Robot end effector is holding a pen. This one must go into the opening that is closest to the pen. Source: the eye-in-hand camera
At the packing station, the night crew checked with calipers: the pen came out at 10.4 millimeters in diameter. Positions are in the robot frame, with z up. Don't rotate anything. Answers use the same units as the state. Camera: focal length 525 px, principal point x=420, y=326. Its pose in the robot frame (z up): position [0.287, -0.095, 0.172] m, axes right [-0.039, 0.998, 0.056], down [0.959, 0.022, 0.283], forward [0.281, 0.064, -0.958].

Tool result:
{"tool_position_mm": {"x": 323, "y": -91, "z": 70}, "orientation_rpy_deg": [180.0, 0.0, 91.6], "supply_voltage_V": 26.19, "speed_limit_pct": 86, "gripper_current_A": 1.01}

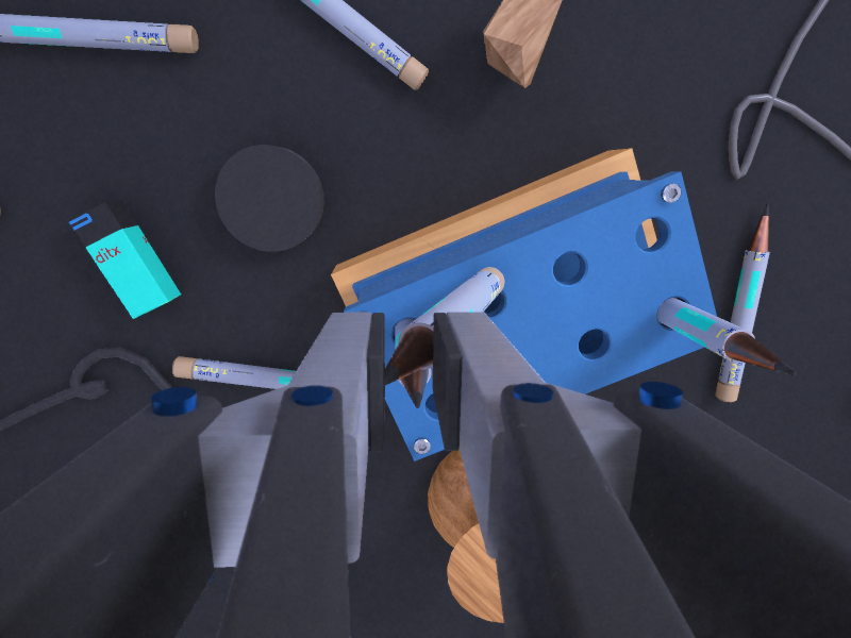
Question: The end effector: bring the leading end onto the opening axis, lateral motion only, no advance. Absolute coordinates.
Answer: {"x": 331, "y": -91, "z": 70}
